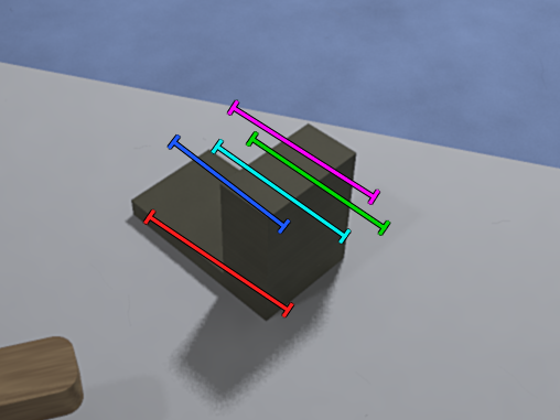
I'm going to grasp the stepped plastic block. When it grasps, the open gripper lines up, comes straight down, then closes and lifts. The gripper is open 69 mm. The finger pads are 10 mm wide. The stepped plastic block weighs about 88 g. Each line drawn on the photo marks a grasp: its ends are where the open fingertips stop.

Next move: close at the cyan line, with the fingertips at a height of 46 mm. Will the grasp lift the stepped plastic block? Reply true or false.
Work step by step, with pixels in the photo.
Open fingertips: (217, 146) and (344, 236)
Way in: clear.
The fingers overlap it by 15 mm from their tips.
Width at the pads: 24 mm
Once gripped, the pads press on it head-on.
Weight: about 88 g
Center of mass: (266, 220), 11 mm horizontally from the middle of where it's gripped
The pads can hold that.
Answer: true
